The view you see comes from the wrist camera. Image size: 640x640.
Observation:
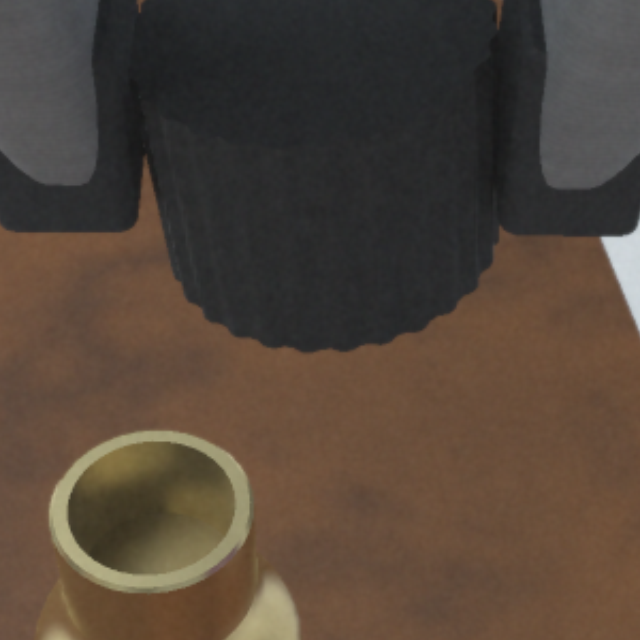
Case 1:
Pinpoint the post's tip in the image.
(151, 505)

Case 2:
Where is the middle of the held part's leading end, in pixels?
(333, 232)

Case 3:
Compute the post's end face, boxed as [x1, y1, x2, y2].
[48, 427, 253, 590]

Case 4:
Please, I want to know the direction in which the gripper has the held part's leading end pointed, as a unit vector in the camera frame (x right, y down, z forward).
[0.09, 0.66, 0.75]

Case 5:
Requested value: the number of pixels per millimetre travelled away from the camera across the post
9.2

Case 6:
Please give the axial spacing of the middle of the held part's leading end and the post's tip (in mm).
27.4 mm

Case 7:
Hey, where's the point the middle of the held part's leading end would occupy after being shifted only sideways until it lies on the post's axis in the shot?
(123, 276)

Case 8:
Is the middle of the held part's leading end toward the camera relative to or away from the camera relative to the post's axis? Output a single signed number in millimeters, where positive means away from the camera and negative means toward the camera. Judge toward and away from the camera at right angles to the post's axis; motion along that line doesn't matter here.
+3.7

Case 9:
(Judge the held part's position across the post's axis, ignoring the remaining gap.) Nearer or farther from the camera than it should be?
farther

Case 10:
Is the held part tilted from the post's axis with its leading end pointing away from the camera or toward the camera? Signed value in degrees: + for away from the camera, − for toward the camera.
-0.5

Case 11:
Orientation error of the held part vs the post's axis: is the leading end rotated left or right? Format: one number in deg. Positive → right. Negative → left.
+5.8
